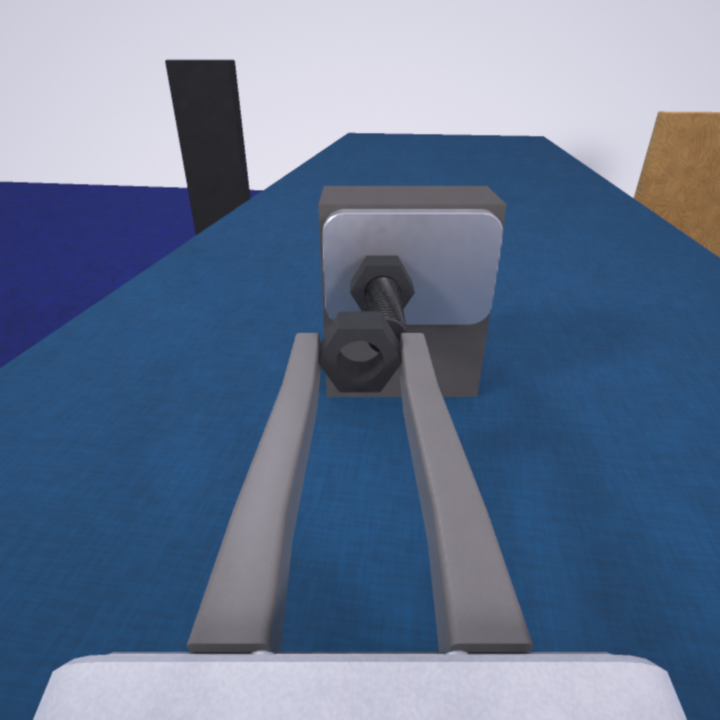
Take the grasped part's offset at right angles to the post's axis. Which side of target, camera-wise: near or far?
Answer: Near.
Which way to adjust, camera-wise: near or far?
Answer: Far.
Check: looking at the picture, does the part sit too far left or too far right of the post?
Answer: Too far left
